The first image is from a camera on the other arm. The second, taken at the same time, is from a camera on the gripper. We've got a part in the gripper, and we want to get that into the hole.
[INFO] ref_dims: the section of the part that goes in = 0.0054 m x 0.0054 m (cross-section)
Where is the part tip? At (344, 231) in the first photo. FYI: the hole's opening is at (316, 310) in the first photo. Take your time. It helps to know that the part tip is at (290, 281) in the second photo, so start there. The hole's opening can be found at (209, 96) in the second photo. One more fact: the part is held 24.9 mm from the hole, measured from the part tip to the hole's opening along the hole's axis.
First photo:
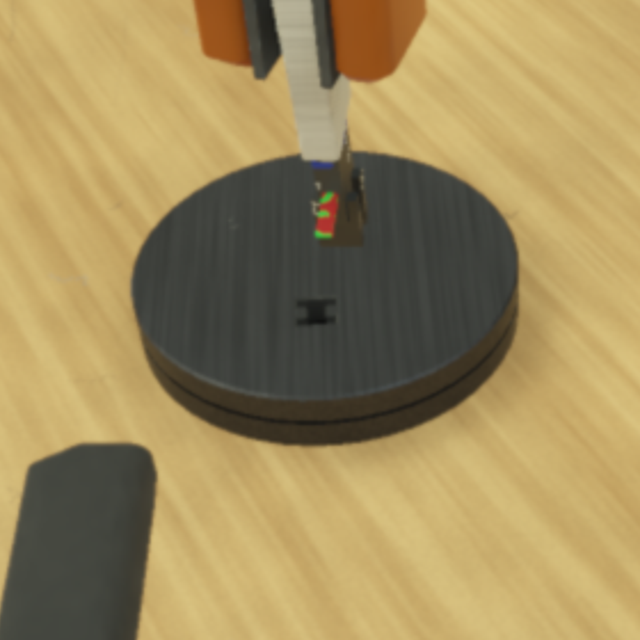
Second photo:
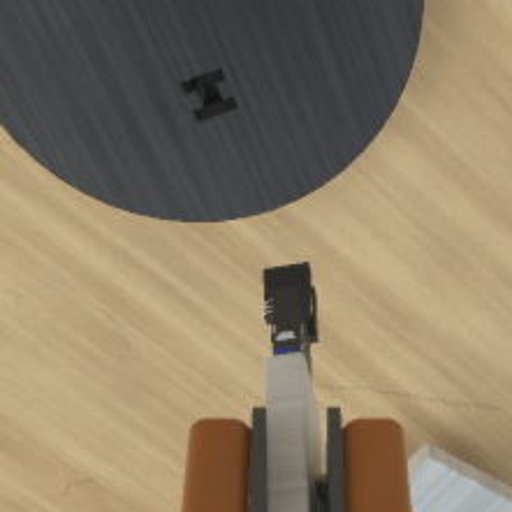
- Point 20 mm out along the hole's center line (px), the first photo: (301, 196)
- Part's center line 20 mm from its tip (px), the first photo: (324, 108)
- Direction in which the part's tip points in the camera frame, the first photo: [0.06, 0.53, 0.84]
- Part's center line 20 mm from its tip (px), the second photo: (293, 406)
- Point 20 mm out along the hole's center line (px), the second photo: (200, 172)
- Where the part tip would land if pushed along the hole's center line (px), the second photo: (291, 179)
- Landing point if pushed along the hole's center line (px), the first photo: (359, 376)

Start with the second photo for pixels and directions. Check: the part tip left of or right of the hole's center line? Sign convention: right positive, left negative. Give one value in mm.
11

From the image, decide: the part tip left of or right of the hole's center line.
Right

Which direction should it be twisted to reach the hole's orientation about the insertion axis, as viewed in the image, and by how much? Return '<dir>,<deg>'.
counterclockwise,10

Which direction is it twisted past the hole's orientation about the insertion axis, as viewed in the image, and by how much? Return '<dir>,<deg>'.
clockwise,10

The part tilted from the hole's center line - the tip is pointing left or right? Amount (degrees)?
Left, 2°

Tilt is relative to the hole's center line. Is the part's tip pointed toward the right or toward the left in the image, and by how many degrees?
Toward the left, 2°

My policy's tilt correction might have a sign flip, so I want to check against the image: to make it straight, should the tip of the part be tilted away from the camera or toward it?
The tip should be tilted away from the camera.

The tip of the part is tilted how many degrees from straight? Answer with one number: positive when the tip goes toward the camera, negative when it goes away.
+9°

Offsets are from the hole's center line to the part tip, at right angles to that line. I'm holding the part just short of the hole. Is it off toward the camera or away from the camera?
It's off away from the camera.

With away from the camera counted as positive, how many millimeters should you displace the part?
-11 mm
